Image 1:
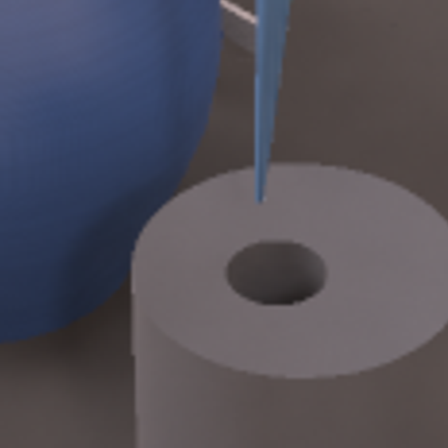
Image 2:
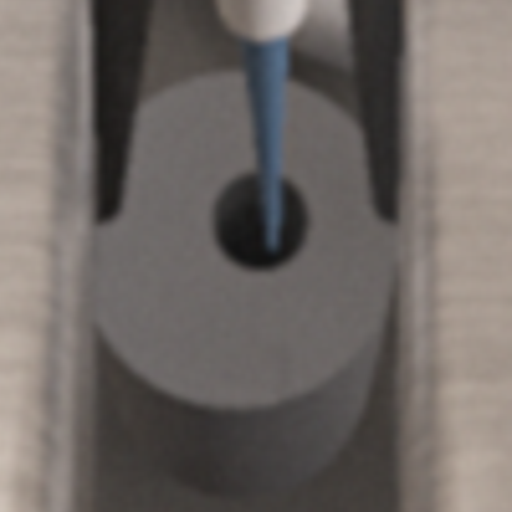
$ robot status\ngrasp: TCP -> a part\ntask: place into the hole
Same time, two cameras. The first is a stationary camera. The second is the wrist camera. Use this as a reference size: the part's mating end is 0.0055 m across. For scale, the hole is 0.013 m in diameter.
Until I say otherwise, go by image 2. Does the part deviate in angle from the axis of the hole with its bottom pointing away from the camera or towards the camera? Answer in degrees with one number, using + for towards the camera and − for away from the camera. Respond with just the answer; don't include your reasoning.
9

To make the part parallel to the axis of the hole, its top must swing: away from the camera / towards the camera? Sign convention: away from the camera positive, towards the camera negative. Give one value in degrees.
-9

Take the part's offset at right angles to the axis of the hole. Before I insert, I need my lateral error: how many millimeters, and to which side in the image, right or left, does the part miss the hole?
1.6 mm, right

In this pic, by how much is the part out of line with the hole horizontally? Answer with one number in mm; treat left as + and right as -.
-1.6 mm

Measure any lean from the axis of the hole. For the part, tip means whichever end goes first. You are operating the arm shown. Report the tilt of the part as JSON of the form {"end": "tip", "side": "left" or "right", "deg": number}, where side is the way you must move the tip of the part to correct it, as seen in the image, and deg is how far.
{"end": "tip", "side": "left", "deg": 2}

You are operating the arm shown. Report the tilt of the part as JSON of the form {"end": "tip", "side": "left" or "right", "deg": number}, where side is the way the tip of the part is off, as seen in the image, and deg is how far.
{"end": "tip", "side": "right", "deg": 2}

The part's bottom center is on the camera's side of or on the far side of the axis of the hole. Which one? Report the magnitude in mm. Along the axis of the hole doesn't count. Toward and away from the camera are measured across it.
camera's side, 5.5 mm

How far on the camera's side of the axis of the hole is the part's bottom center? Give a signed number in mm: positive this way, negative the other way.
5.5
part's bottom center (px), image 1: (259, 200)
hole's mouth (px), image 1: (276, 272)
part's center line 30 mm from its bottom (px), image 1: (271, 29)
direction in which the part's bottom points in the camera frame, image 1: [-0.02, 0.74, 0.68]
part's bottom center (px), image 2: (272, 245)
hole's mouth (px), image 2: (260, 220)
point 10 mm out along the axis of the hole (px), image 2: (260, 193)
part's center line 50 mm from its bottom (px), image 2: (262, 16)
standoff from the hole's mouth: 7.5 mm
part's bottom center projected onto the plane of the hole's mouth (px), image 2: (271, 263)
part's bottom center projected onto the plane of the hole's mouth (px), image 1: (259, 246)

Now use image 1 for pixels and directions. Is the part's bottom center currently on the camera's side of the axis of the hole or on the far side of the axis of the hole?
far side

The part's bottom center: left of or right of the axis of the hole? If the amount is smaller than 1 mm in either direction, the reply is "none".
left
